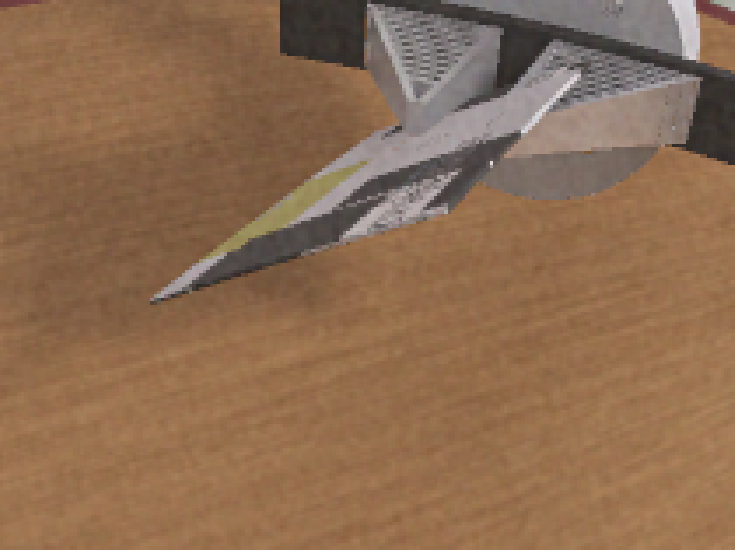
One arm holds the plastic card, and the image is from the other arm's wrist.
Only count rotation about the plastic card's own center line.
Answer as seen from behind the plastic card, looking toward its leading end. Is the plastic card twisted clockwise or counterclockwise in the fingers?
Clockwise

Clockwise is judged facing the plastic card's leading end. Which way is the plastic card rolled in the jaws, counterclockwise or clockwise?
Counterclockwise

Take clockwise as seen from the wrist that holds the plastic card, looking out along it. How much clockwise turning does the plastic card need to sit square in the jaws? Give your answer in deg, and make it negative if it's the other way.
-31.5
